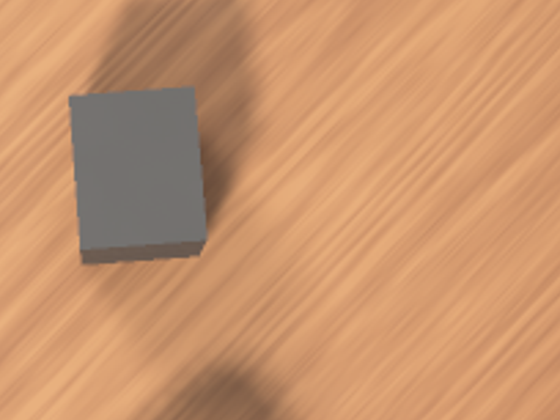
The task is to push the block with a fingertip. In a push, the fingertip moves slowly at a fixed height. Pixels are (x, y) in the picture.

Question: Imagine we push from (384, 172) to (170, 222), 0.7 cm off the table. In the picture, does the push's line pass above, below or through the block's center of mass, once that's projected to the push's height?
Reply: Below it

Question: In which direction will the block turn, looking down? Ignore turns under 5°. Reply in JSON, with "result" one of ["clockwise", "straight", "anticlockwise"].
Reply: {"result": "clockwise"}
